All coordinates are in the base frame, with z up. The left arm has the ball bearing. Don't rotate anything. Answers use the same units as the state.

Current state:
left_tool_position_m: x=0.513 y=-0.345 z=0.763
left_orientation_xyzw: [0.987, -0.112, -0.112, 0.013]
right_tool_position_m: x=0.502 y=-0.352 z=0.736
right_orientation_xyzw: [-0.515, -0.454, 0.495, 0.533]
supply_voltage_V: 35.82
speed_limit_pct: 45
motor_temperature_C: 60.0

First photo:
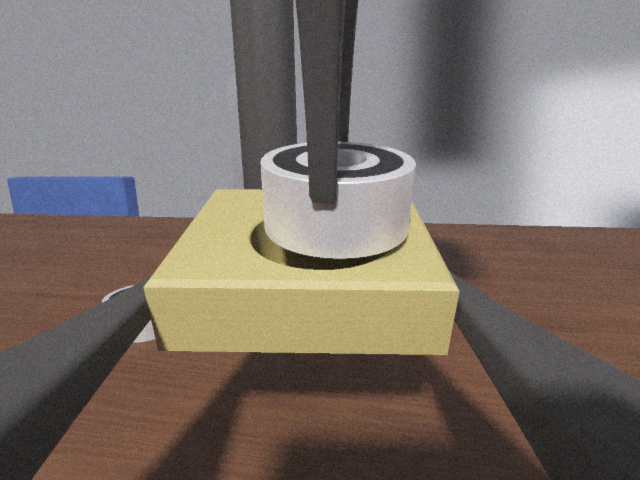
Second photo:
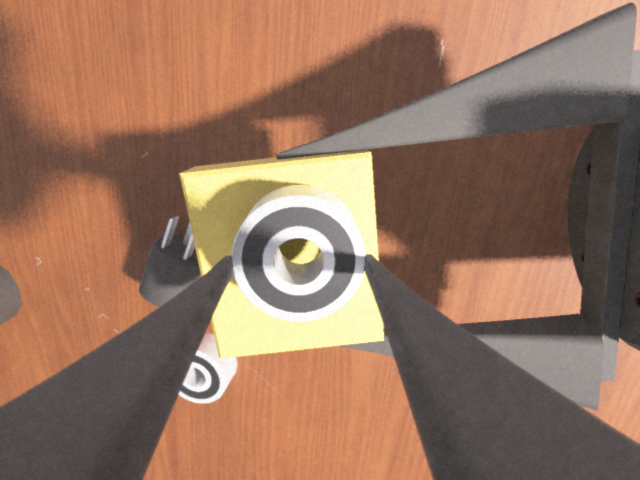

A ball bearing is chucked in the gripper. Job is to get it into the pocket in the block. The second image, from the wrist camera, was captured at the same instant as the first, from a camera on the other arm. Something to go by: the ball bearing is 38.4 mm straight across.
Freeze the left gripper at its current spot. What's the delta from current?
x=0.000 y=0.000 z=0.000
